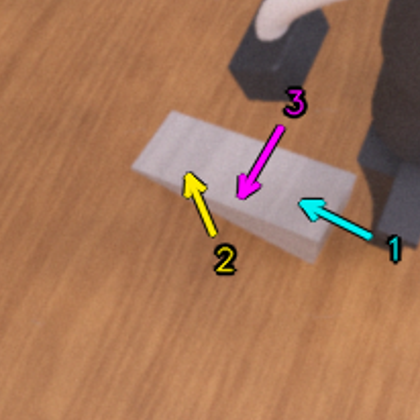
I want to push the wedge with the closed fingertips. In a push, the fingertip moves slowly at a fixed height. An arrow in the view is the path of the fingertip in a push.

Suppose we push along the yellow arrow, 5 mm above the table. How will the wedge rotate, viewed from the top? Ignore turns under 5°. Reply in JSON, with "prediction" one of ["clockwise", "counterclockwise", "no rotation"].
{"prediction": "clockwise"}
